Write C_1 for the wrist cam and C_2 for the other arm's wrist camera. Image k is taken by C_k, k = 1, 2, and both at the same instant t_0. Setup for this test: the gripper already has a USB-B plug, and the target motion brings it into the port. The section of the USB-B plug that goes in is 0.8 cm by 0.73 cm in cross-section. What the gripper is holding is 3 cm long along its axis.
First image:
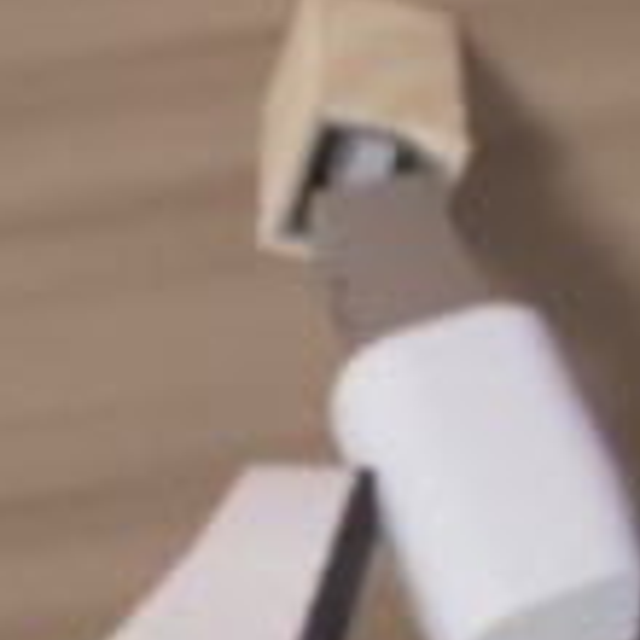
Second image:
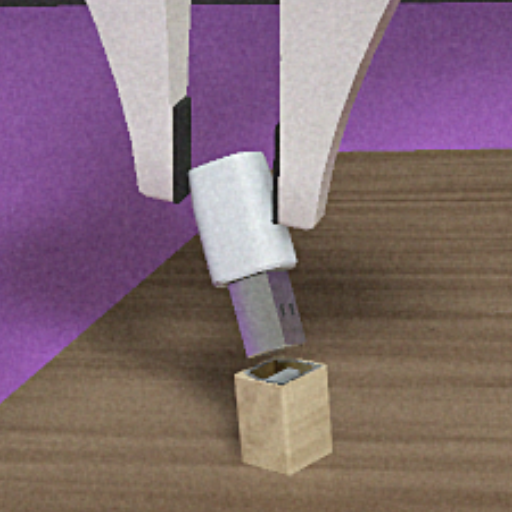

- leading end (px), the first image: (367, 216)
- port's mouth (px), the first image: (363, 192)
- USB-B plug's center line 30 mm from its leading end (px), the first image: (556, 630)
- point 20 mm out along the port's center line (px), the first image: (370, 401)
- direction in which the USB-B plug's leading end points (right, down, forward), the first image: [-0.44, -0.66, 0.61]
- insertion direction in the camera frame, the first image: [-0.16, -0.47, 0.87]
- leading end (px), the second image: (275, 351)
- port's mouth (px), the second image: (280, 370)
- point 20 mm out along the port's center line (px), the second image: (270, 247)
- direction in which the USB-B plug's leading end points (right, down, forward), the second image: [0.26, 0.97, -0.03]
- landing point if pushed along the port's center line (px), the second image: (277, 371)
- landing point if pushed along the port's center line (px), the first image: (366, 184)
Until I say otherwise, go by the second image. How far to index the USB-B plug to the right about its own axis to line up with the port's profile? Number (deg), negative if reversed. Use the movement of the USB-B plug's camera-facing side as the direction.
-19
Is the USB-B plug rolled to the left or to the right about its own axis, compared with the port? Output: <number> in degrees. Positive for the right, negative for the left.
19
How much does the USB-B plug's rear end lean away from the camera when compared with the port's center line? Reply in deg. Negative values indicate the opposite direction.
22
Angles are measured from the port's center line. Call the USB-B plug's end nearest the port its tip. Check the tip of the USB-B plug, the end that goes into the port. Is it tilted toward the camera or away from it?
Toward the camera
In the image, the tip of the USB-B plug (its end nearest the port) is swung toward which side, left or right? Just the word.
right
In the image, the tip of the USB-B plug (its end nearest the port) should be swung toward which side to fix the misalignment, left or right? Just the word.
left
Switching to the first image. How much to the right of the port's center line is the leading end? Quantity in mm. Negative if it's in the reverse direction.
0
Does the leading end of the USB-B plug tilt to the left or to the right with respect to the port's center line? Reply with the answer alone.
left
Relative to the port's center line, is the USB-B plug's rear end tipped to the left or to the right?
right
